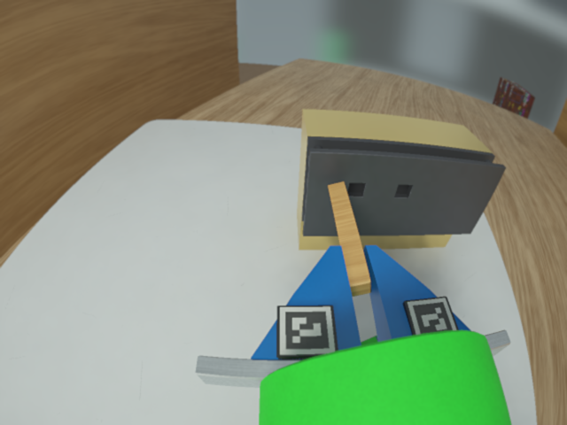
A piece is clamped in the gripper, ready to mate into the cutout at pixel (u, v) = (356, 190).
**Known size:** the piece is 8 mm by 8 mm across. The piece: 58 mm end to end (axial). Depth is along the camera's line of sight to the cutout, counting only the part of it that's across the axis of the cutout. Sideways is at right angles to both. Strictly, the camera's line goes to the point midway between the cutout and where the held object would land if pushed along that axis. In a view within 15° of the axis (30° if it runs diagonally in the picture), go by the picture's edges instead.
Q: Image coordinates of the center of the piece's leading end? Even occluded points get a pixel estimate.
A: [337, 189]
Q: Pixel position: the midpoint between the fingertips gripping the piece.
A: [351, 250]
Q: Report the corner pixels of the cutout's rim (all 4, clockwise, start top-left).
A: [349, 183], [365, 183], [362, 196], [346, 196]
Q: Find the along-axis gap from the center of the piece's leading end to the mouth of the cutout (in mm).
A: 6.1 mm
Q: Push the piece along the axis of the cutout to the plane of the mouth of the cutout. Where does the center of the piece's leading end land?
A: [335, 182]
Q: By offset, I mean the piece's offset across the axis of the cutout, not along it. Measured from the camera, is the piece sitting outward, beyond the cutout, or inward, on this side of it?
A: Inward
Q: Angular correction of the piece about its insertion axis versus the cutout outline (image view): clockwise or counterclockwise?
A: clockwise
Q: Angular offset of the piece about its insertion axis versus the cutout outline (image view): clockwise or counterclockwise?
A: counterclockwise
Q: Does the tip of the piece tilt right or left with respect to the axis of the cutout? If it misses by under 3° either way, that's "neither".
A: neither
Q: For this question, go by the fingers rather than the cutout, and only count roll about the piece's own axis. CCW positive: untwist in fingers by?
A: -18°
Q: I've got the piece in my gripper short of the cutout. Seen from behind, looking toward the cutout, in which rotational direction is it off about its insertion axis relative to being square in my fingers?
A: Counter-clockwise
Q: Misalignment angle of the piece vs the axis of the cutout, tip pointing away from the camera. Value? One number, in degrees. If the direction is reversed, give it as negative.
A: 1
